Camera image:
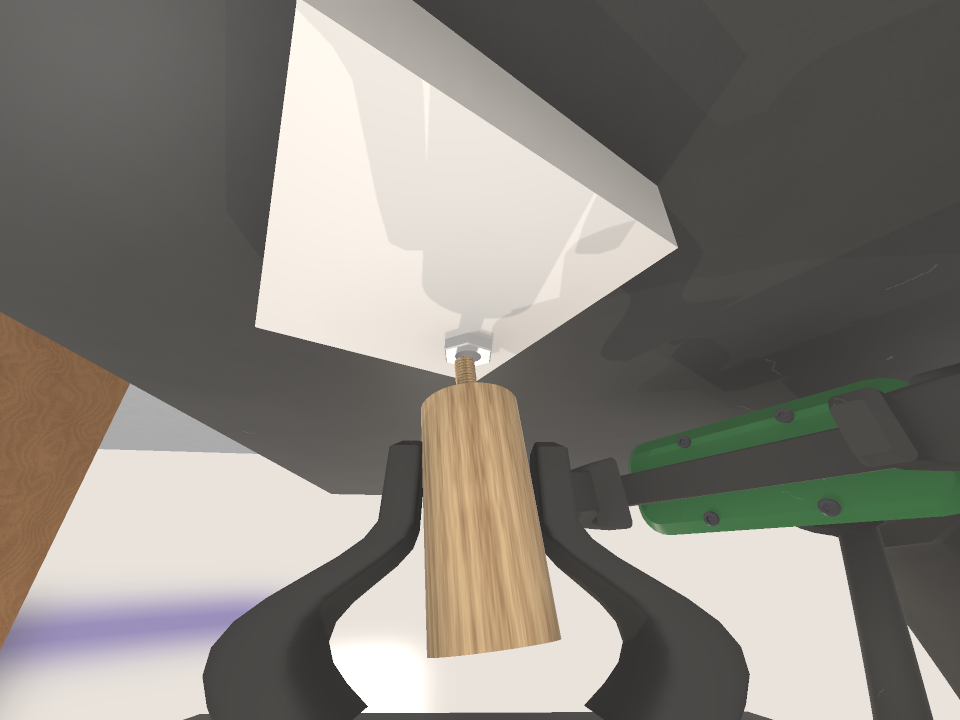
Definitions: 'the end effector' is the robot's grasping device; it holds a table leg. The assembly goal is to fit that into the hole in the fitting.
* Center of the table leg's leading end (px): (464, 361)
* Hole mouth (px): (468, 356)
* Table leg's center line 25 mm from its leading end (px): (472, 441)
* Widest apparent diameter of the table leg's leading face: 20 px
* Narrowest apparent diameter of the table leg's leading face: 12 px
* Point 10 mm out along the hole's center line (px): (467, 388)
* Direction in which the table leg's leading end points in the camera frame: [-0.11, -0.80, 0.59]
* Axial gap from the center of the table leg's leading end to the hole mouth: 0.7 mm
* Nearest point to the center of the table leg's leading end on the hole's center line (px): (468, 358)
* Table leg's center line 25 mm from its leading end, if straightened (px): (462, 447)
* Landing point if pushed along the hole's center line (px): (464, 359)

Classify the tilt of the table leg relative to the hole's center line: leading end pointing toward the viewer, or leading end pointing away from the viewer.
Away

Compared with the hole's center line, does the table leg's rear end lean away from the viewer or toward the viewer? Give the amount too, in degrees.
Toward, 9°

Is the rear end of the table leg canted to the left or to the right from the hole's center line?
Right

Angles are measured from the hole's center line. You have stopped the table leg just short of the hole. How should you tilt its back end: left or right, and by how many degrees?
Left, 6°

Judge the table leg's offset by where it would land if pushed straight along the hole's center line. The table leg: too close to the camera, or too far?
Too far
